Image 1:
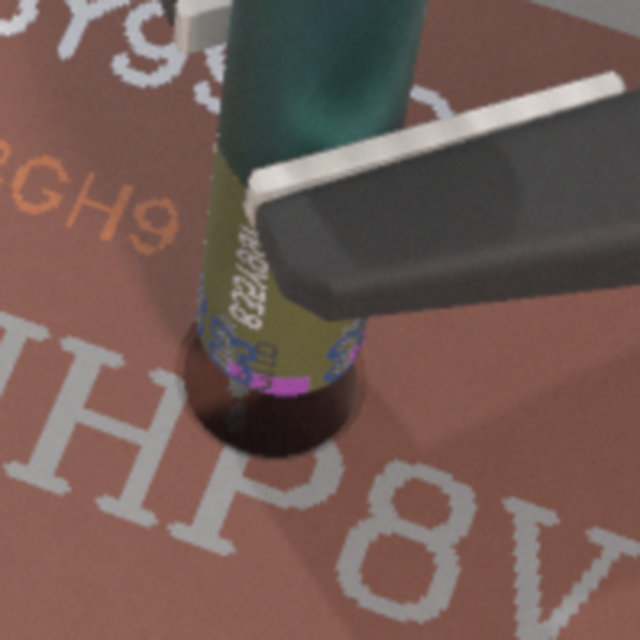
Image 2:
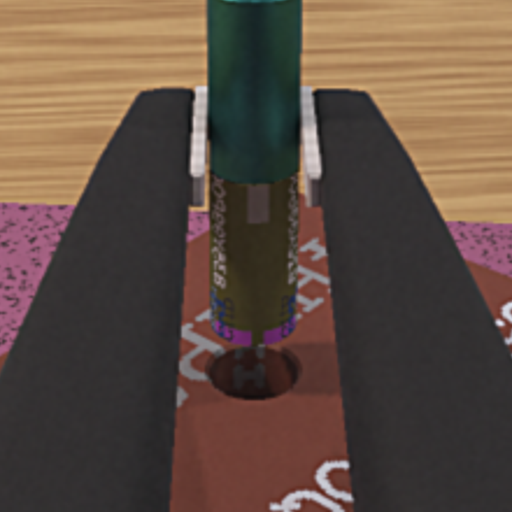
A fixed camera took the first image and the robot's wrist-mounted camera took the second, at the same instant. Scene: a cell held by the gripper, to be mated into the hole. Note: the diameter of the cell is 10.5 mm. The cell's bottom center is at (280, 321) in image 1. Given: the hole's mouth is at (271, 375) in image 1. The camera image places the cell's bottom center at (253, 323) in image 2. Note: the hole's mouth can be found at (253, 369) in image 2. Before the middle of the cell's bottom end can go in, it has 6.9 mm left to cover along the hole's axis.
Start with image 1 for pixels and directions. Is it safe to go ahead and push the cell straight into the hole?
Yes. It's lined up and straight, so slide it straight in.
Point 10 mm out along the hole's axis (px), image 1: (283, 295)
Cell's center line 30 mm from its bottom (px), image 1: (320, 55)
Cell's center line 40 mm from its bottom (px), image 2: (254, 15)
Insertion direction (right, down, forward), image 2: [-0.01, 0.91, 0.43]
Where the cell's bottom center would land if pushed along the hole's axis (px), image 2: (253, 369)
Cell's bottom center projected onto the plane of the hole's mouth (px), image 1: (272, 375)

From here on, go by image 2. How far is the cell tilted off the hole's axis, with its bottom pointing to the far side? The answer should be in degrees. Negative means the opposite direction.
0

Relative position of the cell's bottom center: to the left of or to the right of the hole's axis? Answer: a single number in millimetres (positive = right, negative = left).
-0.1

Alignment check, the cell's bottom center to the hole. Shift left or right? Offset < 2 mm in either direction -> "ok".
ok
